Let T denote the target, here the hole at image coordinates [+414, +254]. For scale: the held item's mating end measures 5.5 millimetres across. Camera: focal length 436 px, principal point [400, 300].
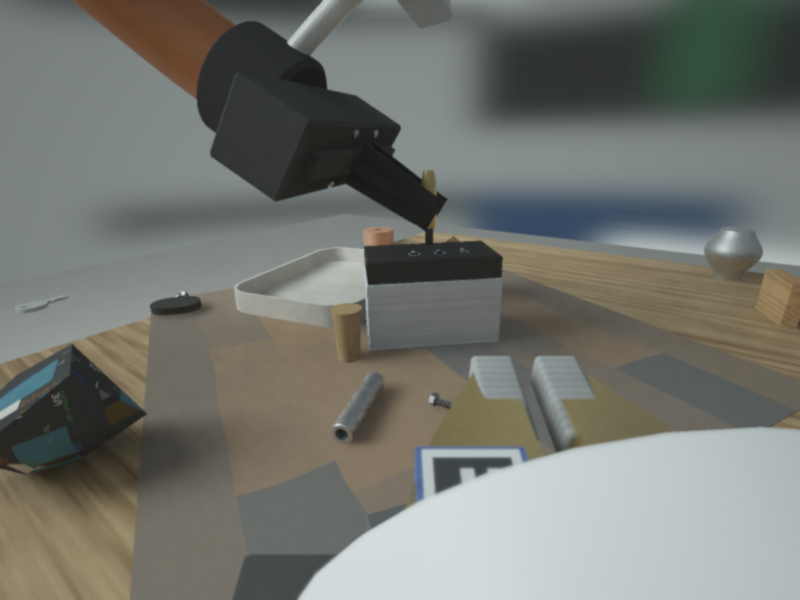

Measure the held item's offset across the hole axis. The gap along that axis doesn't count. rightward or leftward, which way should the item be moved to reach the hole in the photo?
leftward
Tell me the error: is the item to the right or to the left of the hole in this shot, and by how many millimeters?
To the right, 9.6 millimeters
